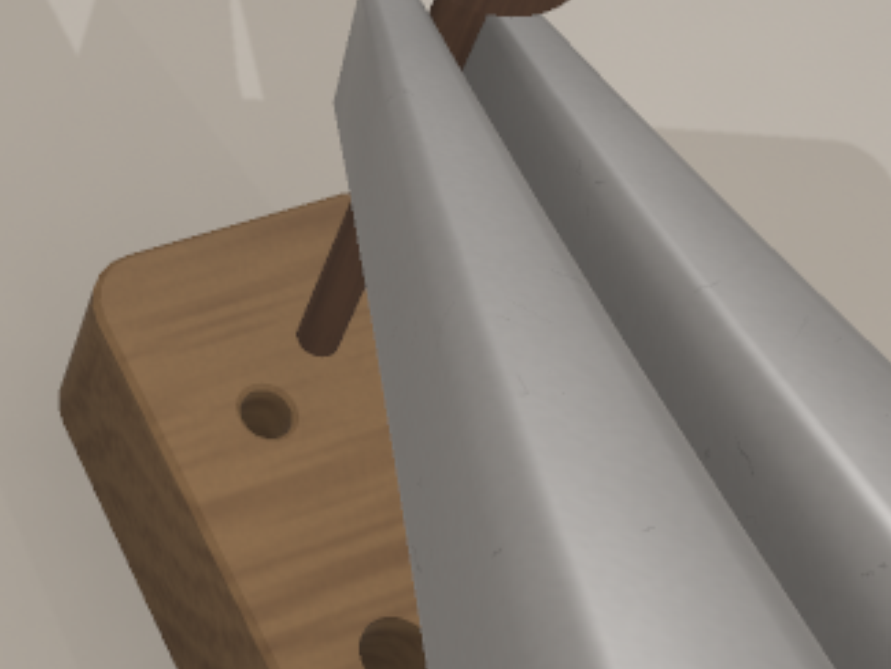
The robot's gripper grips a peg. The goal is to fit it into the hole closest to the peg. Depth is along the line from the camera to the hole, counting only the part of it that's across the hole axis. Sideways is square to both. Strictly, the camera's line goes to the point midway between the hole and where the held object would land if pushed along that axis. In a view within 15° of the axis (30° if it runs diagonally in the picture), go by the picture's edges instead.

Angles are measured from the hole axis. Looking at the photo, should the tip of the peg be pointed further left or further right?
It should be pointed further left.
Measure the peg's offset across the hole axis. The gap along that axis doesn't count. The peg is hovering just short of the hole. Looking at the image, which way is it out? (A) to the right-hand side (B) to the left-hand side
A
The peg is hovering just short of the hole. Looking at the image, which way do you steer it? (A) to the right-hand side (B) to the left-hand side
B
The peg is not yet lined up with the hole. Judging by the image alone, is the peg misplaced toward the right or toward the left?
Toward the right
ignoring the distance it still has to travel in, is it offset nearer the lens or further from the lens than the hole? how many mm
further from the lens, 6.6 mm
